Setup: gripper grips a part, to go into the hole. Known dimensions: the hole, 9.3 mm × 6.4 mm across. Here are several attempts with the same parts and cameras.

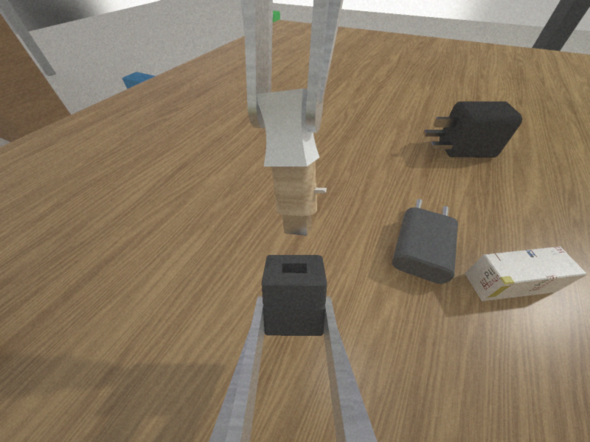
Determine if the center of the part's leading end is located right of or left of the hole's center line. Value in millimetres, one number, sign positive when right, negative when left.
+1.3

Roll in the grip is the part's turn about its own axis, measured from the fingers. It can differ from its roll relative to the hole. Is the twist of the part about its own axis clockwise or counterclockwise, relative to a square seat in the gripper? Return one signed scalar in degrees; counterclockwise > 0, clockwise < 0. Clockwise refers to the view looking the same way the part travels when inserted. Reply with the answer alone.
-6

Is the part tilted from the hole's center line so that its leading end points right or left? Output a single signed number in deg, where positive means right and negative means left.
+5

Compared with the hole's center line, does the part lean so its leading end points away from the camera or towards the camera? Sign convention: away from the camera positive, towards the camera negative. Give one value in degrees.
0

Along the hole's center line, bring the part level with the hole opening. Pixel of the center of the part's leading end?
(297, 261)

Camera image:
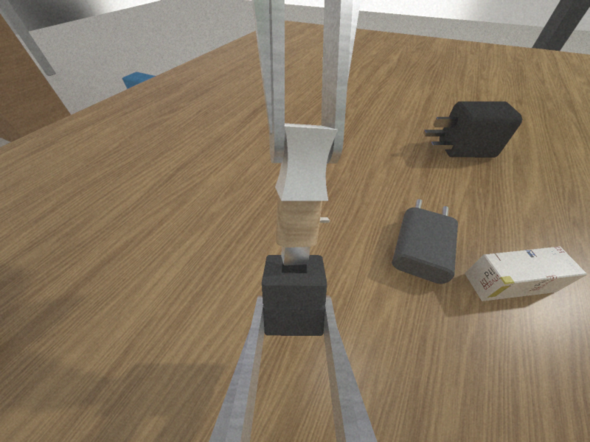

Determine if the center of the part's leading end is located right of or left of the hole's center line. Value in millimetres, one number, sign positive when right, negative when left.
0.0

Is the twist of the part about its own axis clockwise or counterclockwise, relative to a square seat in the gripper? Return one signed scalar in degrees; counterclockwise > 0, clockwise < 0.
0

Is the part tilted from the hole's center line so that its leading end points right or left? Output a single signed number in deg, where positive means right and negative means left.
-4

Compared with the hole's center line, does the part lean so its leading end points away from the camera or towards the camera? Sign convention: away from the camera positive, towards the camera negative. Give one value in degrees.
0

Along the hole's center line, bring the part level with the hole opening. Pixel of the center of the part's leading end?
(294, 270)

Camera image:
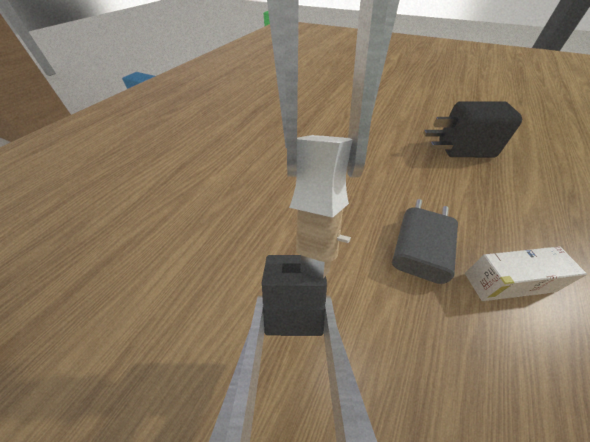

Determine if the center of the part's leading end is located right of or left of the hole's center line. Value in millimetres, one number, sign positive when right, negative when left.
+7.6

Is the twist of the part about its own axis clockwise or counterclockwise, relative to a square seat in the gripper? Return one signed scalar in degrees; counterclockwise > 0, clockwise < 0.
-30

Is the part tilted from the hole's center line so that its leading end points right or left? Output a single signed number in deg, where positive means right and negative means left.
-1

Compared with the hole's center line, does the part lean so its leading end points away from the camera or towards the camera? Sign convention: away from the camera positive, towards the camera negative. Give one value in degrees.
0

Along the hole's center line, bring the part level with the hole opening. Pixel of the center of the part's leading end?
(315, 274)

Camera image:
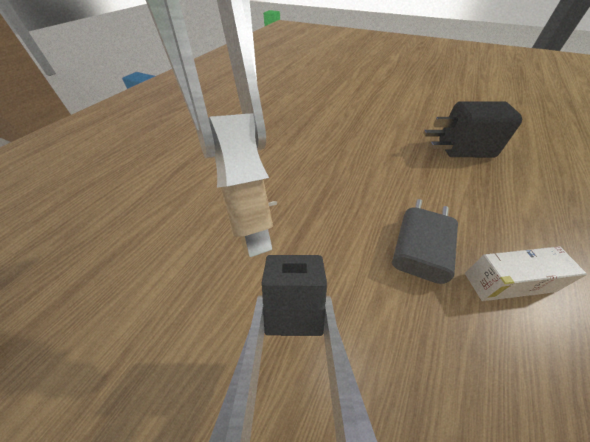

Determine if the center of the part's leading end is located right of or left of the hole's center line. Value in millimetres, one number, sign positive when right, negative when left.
-13.0

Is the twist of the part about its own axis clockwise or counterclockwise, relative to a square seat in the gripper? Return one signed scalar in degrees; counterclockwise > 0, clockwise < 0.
+5

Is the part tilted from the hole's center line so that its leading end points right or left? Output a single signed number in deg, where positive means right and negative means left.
+10

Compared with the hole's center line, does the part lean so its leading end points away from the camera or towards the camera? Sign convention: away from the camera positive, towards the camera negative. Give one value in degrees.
-13

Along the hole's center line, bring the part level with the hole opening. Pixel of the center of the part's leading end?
(259, 267)

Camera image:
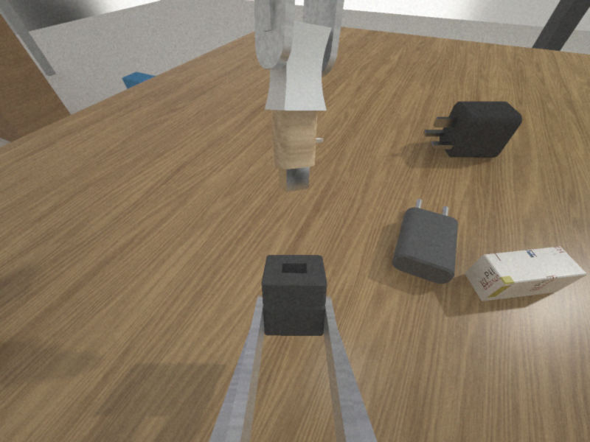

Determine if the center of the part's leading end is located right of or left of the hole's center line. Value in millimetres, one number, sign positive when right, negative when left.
-0.4

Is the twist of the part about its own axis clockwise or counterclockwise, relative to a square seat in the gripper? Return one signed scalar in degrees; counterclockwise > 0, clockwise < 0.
-12

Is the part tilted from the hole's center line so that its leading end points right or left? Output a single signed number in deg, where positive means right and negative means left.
0

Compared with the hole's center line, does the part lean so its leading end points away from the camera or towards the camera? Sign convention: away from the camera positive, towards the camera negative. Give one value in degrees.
+1

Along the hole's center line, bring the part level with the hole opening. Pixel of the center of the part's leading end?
(293, 256)

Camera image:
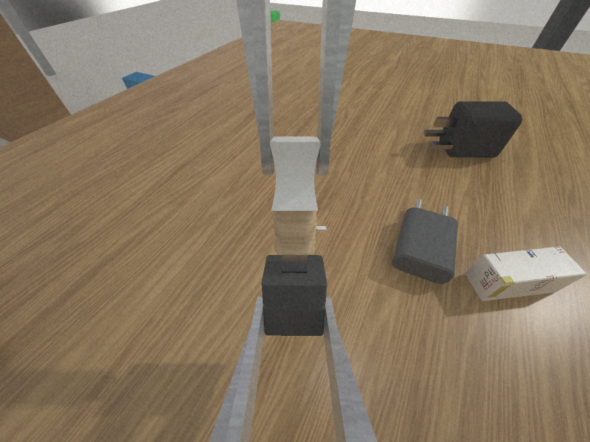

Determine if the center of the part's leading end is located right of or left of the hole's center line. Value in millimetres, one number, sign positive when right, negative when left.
0.0

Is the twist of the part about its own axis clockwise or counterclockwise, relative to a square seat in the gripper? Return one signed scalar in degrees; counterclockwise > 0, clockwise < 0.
0

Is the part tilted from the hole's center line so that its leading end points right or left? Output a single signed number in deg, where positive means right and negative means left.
0

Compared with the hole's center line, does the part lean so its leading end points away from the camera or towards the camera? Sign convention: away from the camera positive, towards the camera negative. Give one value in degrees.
0

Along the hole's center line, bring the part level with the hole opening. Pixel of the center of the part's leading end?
(294, 268)

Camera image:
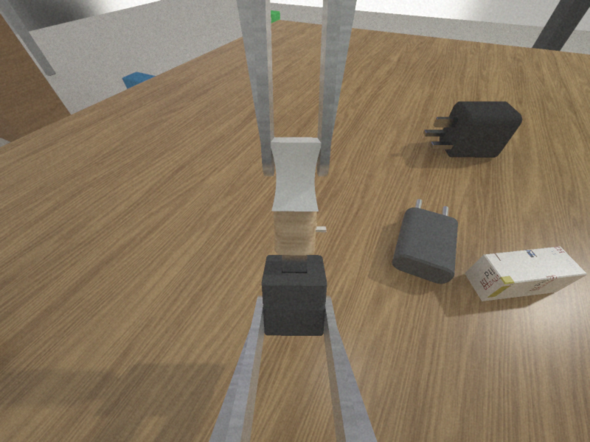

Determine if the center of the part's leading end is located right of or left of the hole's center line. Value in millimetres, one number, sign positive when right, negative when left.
0.0

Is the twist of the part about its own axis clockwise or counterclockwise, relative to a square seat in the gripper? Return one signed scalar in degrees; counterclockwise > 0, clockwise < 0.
0

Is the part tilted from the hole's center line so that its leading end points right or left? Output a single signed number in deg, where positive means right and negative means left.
0

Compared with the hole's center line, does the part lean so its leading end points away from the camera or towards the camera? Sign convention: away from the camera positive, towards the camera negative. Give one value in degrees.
0

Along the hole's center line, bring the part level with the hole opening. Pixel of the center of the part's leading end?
(294, 267)

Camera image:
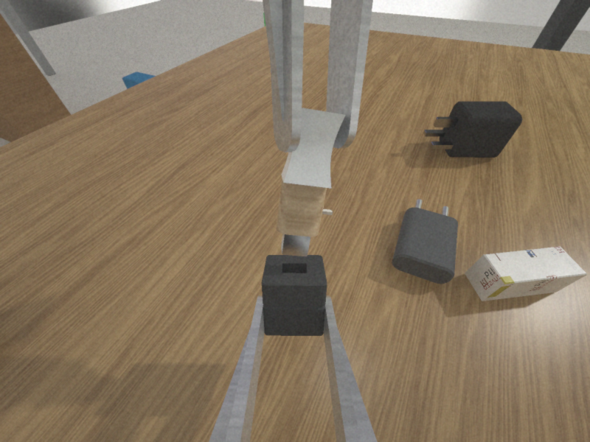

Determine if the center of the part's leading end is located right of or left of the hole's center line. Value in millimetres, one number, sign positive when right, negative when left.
-0.3

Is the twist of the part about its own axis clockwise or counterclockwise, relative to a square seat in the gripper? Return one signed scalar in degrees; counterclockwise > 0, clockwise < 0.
-21

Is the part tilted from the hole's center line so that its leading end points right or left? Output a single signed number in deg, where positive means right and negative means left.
-8

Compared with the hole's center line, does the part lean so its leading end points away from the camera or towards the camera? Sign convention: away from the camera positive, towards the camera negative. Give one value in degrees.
-4

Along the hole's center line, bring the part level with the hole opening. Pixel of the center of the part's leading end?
(293, 271)
